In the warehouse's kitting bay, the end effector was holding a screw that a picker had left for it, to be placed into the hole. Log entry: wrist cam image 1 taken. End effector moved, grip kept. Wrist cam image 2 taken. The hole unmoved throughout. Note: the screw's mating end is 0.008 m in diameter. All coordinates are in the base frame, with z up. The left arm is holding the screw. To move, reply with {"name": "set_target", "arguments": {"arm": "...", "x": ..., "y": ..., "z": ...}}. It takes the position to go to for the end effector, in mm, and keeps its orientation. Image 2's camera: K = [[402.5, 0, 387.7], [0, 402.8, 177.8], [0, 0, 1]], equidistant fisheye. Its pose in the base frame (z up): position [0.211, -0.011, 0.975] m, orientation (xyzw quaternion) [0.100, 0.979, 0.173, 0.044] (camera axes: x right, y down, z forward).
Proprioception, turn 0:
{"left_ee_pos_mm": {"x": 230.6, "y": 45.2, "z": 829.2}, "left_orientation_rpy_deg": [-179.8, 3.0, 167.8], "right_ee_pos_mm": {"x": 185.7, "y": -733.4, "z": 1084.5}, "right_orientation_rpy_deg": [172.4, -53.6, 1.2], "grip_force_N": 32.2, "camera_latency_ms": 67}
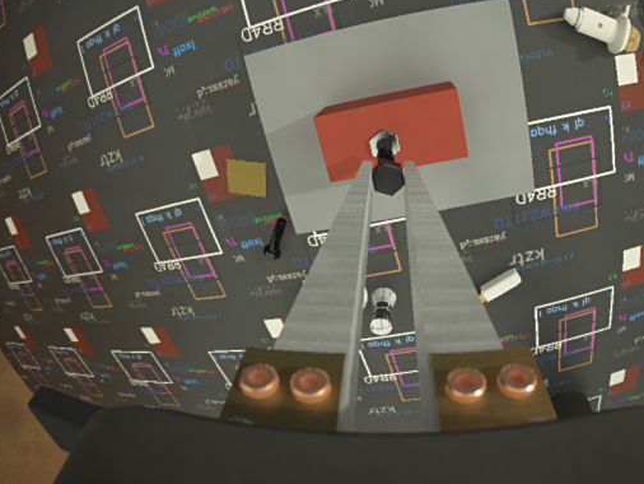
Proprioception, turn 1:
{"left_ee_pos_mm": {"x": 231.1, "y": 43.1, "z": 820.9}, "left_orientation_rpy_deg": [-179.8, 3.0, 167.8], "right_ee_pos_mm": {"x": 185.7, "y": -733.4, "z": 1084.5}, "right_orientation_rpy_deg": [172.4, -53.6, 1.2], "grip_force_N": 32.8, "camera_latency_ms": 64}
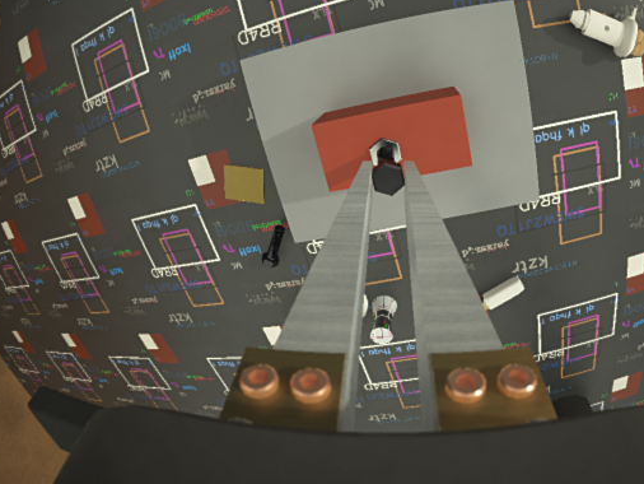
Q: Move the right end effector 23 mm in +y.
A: {"name": "set_target", "arguments": {"arm": "right", "x": 185.7, "y": -710.4, "z": 1084.5}}
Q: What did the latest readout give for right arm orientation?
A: [172.4, -53.6, 1.2]
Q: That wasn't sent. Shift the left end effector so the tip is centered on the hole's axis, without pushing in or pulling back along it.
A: {"name": "set_target", "arguments": {"arm": "left", "x": 231.1, "y": 43.1, "z": 820.9}}
